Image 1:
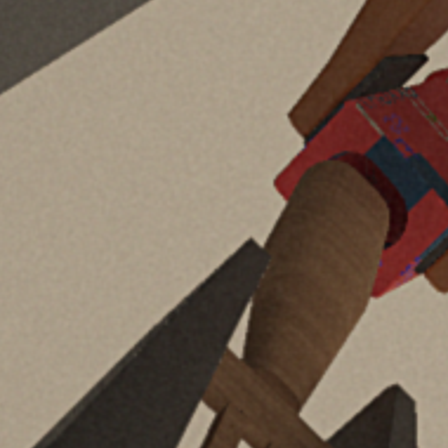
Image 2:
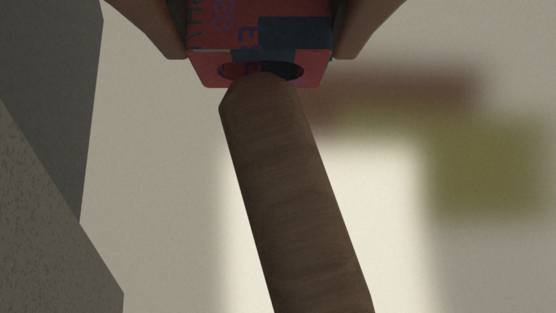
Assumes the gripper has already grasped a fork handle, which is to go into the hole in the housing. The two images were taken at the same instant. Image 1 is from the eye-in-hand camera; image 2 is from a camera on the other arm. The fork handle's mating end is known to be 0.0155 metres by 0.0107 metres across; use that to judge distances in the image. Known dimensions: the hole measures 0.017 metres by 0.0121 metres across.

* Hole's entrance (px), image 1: (361, 201)
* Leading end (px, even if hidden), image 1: (345, 199)
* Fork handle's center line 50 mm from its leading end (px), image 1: (309, 293)
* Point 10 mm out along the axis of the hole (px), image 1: (332, 212)
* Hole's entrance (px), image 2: (260, 72)
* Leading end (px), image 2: (252, 83)
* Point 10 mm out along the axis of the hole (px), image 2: (260, 122)
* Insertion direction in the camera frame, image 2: [0.00, -0.99, 0.15]
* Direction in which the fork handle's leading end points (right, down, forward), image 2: [-0.28, -0.89, 0.35]
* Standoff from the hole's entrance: 1.9 mm
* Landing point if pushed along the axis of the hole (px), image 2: (252, 74)
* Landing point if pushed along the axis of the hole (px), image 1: (350, 197)
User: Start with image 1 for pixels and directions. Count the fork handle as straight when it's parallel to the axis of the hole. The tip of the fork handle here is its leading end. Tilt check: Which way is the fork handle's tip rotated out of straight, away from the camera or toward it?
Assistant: The tip is rotated 18° away from the camera.
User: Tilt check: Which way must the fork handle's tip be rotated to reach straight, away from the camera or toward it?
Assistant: The tip must be rotated 18° toward the camera.
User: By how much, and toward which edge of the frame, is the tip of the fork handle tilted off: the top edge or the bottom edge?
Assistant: 11° toward the top edge
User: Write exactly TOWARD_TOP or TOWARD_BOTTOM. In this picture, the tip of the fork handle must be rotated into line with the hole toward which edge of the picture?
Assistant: TOWARD_BOTTOM
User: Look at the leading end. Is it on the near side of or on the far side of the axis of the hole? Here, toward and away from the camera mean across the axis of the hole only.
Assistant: Far side
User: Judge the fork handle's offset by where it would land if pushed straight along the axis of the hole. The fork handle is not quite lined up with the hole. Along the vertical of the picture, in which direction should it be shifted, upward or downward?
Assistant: Downward
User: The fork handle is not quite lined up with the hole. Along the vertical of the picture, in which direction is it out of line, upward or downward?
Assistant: Upward
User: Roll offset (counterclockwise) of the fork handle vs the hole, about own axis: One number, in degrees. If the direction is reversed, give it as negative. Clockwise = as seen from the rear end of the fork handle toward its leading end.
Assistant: -3
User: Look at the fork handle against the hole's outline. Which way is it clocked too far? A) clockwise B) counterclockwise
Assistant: A
